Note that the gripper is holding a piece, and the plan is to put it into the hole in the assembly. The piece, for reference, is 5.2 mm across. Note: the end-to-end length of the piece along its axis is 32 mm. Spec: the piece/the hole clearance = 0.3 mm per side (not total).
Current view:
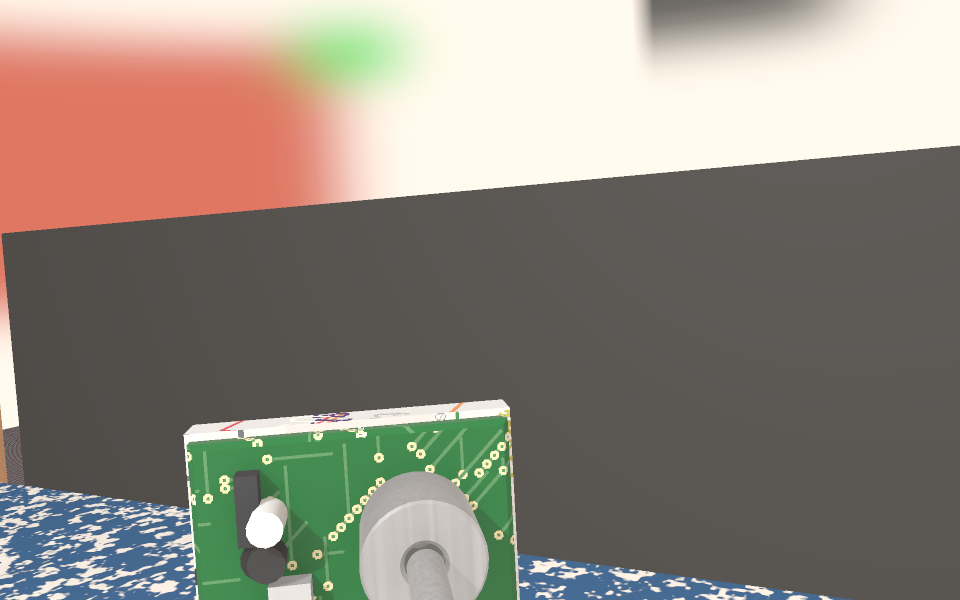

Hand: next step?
It's lined up and straight, so slide it straight in.
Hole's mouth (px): (425, 564)
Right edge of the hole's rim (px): (445, 559)
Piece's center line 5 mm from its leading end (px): (428, 582)
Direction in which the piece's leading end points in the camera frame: [-0.15, -0.06, 0.99]
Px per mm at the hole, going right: 7.3
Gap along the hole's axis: 1 mm
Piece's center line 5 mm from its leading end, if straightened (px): (428, 582)
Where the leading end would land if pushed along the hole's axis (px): (424, 564)
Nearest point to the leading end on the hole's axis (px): (425, 568)
